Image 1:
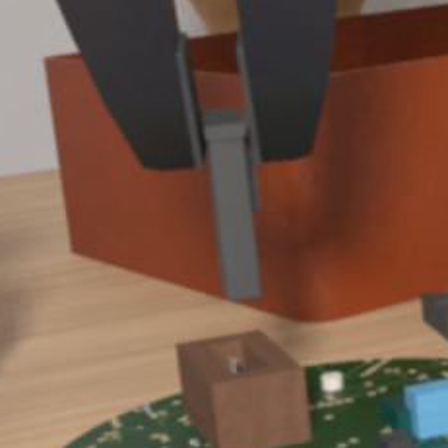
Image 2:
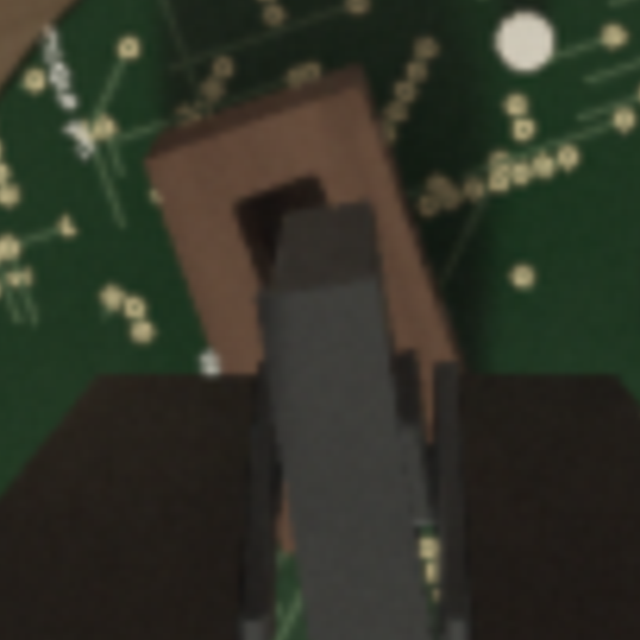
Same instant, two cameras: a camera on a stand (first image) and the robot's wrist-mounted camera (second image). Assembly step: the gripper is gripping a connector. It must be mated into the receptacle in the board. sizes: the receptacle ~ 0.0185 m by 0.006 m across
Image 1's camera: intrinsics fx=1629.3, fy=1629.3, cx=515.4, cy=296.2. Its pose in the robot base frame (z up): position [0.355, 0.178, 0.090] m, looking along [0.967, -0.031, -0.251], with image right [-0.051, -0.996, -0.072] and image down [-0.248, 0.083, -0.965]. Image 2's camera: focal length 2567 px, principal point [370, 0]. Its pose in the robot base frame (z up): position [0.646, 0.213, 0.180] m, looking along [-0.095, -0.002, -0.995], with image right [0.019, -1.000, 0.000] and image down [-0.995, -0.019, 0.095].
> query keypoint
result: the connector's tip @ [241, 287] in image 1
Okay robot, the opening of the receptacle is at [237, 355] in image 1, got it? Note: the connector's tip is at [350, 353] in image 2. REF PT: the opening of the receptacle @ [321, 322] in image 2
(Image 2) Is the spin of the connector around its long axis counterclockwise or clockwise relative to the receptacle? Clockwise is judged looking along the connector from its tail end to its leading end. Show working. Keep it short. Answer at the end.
Across its leading end, its midline runs from [304, 360] to [395, 346]
Matched to the receptacle, that would run from [306, 368] to [393, 338]
So it's rolled about 10° clockwise
So: clockwise
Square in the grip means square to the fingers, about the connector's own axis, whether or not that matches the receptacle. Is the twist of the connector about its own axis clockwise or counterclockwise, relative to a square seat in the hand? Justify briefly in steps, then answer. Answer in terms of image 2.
Across its leading end, its midline runs from [304, 360] to [395, 346]
Square in the fingers, that would run from [304, 353] to [396, 353]
So it's rolled about 9° counterclockwise
So: counterclockwise
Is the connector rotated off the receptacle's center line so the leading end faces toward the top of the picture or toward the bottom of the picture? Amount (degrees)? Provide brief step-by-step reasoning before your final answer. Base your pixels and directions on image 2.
Leading end at [350, 353]
20 mm back along its center line: [347, 443]
If it were straight, that would be at [347, 443]
The difference has a component of 0.0 px toward the bottom of the picture
At about 18.99 px/mm, that's 0.0 / 18.99 = 0.0 mm
Its tail end leans asin(0.0 / 20) = 0° that way
So: 0°
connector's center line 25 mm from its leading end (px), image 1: [223, 132]
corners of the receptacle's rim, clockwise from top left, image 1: [206, 345], [241, 339], [269, 366], [232, 372]
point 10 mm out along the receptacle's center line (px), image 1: [229, 295]
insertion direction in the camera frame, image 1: [0.07, 0.97, 0.25]
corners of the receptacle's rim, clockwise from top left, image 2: [229, 202], [318, 171], [413, 441], [325, 471]
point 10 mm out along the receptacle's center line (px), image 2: [318, 359]
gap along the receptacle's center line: 11.1 mm
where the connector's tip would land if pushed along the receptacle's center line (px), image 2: [351, 313]
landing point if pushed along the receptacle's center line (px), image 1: [249, 353]
